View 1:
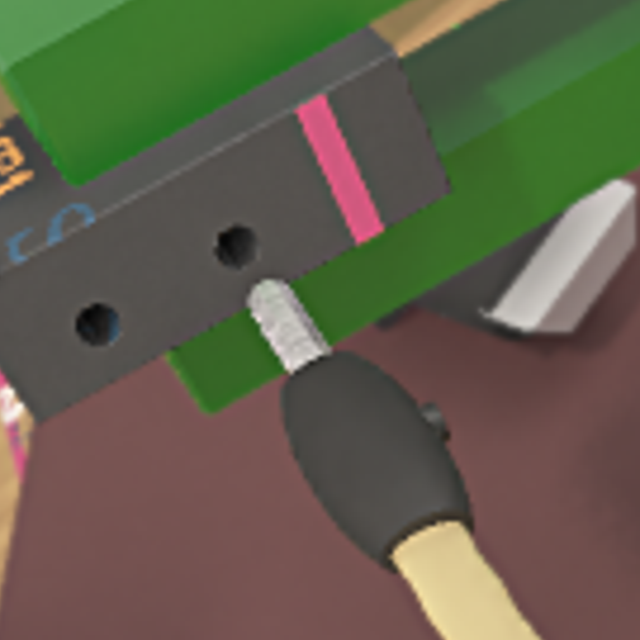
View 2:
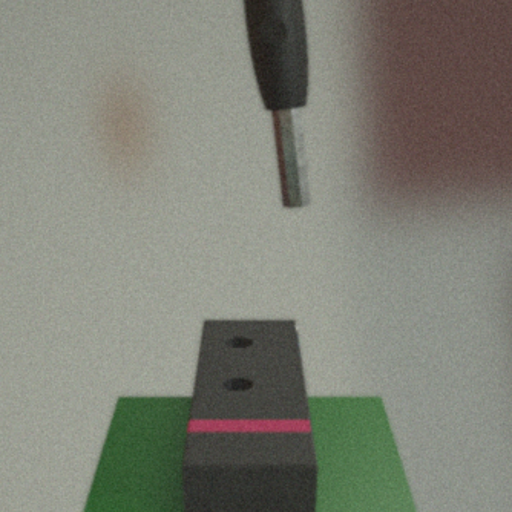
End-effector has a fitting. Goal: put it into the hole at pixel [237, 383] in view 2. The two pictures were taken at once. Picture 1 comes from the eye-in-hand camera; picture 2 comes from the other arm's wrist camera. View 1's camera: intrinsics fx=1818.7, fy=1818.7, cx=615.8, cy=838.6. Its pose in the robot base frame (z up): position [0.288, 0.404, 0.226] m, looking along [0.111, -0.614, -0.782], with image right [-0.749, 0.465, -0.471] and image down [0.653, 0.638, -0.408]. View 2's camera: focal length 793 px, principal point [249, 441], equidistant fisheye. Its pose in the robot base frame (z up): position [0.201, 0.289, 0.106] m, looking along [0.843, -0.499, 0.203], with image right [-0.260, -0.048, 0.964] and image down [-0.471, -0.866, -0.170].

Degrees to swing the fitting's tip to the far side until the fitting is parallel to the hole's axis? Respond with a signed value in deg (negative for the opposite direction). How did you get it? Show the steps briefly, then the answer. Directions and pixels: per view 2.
If it were straight, the fitting would be seen about 78° from end-on
It's seen about 79° from end-on
Its back end leans 79 - 78 = 1° to the far side, so its tip points to the near side
Answer: 1
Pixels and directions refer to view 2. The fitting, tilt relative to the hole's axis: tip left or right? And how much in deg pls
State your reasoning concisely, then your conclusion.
Tip at [297, 205]
20 mm back along its center line: [279, 52]
If it were straight, that would be at [299, 51]
The difference has a component of 20.0 px left
At about 8.1 px/mm, that's 20.0 / 8.1 = 2.5 mm
Its back end leans asin(2.5 / 20) = 7° that way, so its tip points right
Answer: 7 degrees right
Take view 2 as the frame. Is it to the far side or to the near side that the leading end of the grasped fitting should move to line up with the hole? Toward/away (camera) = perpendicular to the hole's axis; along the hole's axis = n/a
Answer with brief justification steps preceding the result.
View 2: tip at [297, 205], hole at [237, 383]
View 1: tip at [269, 298], hole at [237, 248]
Let g be the gap along the axis, d the offset away from view 2's camera, and s the offset to the right in view 2
s ≈ 7.8 mm
In view 2 it looks 23.1 mm out along the axis: 0.91 g + 0.42 d - 0.02 s = 23.1
In view 1 it looks -0.4 mm across the axis (right is positive): -0.98 d + 0.18 s = -0.4
Solving: g = 24.7 mm, d = 1.8 mm
Answer: near side
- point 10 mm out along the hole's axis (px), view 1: [270, 291]
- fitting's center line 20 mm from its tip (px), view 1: [356, 433]
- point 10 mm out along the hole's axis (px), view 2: [236, 316]
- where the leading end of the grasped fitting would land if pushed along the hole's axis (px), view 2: [293, 378]
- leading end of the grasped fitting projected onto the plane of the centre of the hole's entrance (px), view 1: [186, 187]
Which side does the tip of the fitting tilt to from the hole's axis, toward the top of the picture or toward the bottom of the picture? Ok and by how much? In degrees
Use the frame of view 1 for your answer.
7 degrees up
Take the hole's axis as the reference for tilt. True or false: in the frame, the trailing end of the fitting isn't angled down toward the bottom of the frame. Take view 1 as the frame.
False
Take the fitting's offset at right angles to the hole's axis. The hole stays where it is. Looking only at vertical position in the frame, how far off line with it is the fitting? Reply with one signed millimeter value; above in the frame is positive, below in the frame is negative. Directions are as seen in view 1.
+6.9 mm
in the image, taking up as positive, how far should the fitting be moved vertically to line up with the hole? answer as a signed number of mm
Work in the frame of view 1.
-6.9 mm
